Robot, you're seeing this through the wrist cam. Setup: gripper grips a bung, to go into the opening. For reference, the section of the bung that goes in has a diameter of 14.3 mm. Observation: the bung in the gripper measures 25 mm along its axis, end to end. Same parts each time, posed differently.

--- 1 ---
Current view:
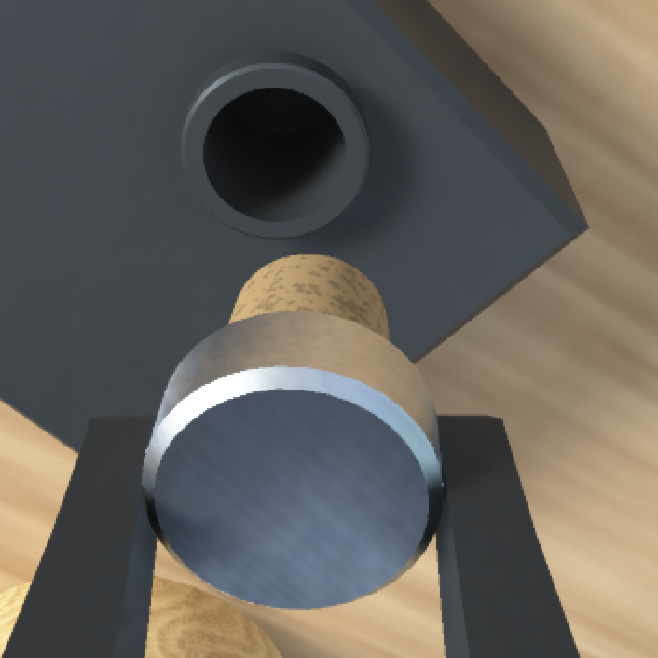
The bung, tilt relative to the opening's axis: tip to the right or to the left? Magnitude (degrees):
3° right
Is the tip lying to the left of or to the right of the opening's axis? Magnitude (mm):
3.9 mm right
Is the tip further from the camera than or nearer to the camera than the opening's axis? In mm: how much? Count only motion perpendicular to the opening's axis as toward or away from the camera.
3.7 mm further
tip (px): (310, 324)
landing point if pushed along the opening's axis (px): (311, 191)

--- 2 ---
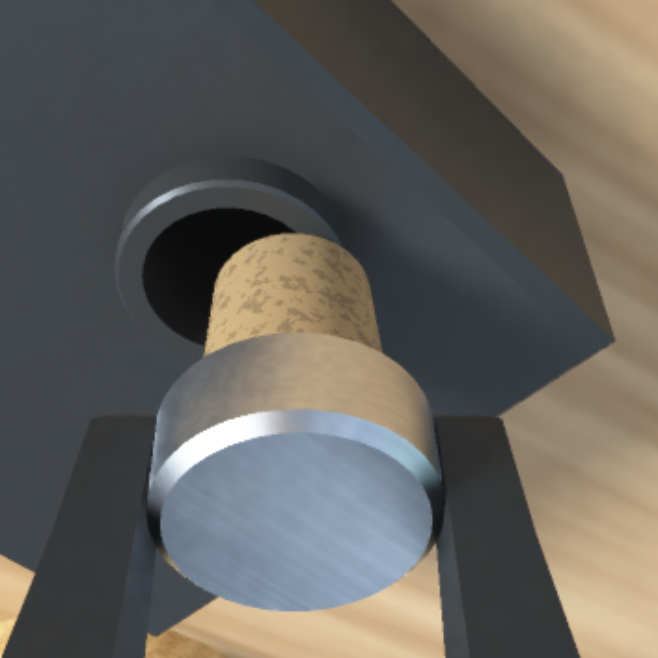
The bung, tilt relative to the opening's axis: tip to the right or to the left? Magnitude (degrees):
2° left
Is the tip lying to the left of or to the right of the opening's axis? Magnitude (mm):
5.1 mm right
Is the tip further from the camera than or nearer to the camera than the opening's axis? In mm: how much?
1.0 mm further
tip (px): (292, 298)
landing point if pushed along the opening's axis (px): (292, 296)
